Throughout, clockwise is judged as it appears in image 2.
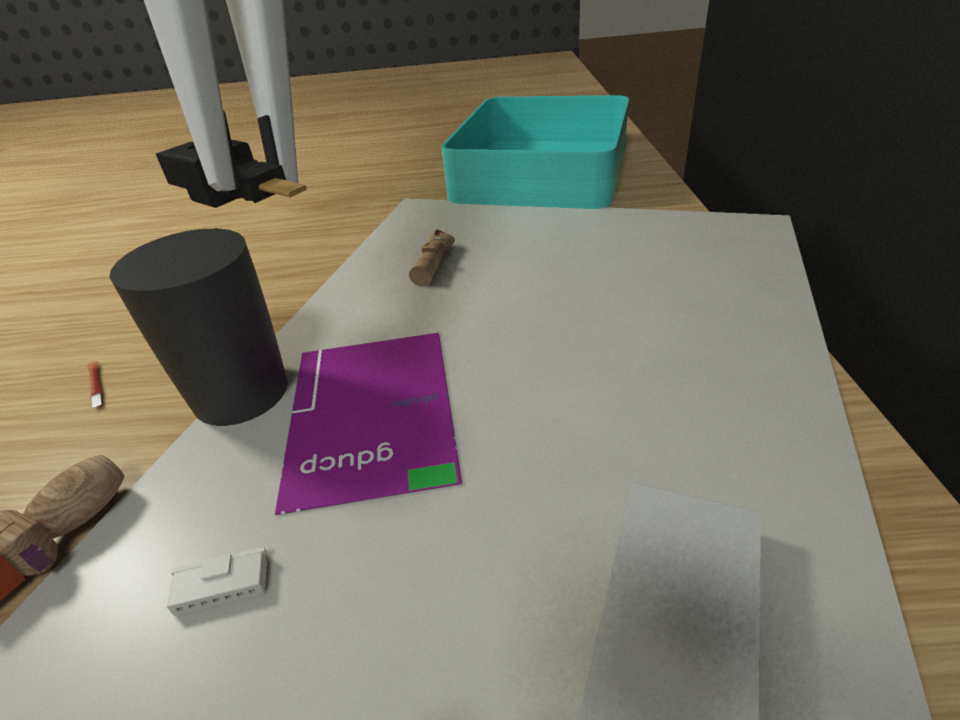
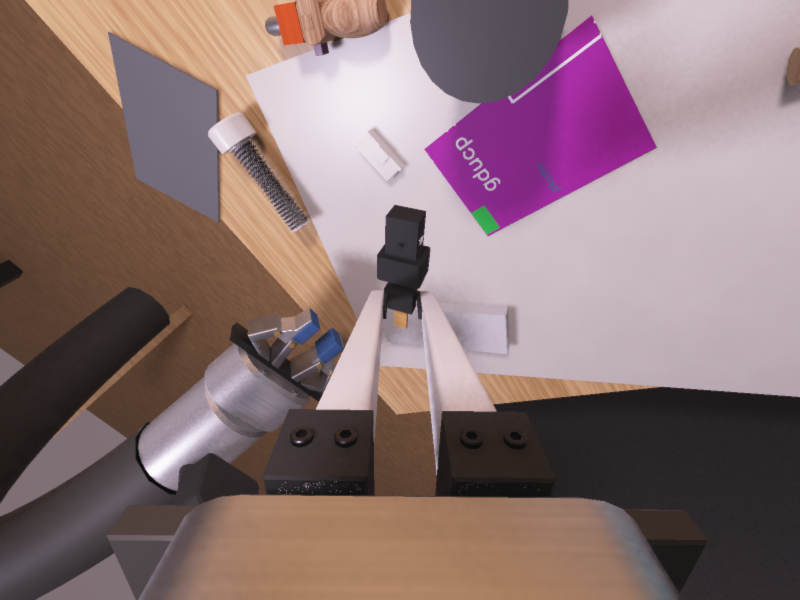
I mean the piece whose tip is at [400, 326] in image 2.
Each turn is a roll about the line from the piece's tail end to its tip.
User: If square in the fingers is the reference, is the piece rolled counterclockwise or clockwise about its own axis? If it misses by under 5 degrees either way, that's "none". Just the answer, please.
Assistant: clockwise
